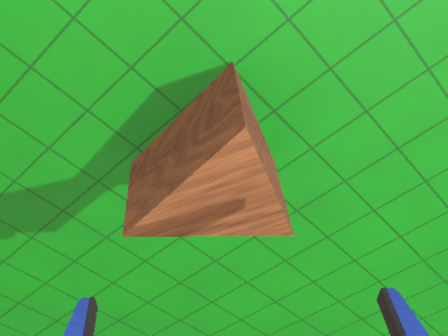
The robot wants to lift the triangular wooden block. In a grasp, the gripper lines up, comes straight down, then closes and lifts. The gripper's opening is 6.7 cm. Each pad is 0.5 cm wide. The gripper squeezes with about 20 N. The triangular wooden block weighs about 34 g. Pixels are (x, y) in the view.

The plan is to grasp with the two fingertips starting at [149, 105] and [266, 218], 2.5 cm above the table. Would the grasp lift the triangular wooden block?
Yes.
